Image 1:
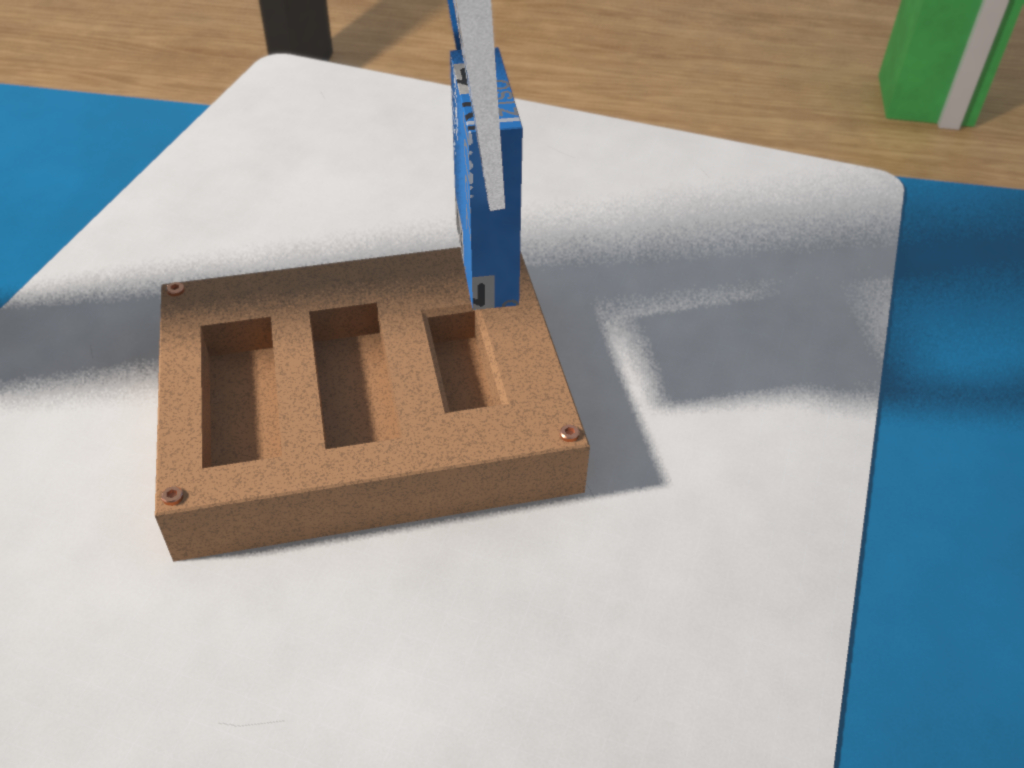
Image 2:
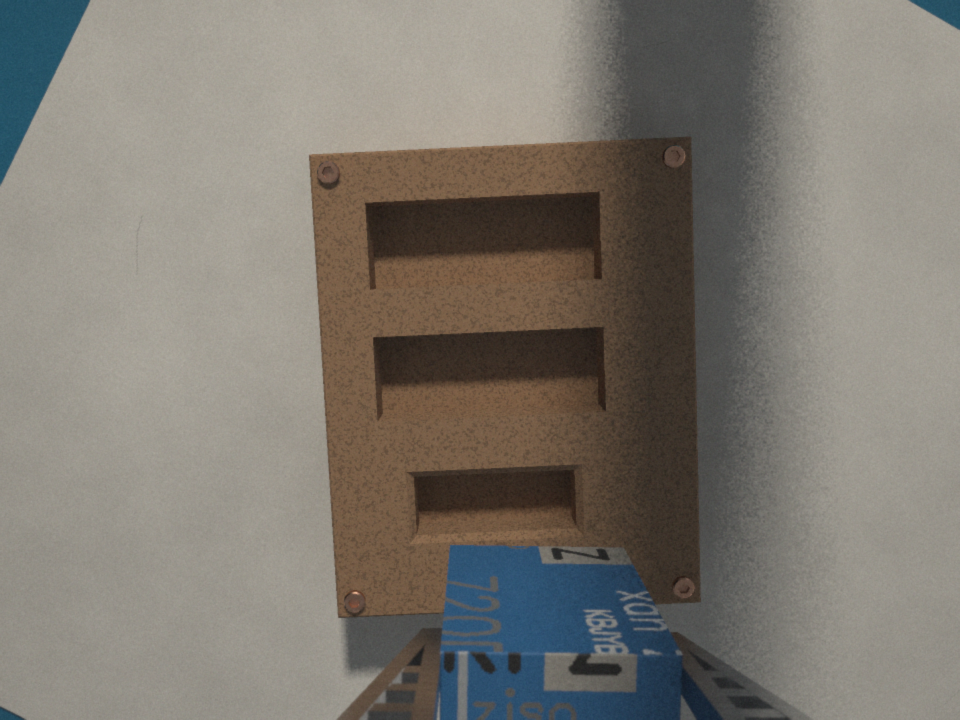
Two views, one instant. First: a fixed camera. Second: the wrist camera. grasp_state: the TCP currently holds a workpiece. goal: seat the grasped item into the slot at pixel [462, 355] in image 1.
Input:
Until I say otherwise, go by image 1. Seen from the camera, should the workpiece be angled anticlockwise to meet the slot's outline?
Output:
Yes

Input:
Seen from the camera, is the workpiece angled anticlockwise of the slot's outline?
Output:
No

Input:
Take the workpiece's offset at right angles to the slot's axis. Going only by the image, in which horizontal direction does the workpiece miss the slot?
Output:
Rightward

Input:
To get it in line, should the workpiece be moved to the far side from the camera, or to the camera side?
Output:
To the camera side, 11.0 mm.
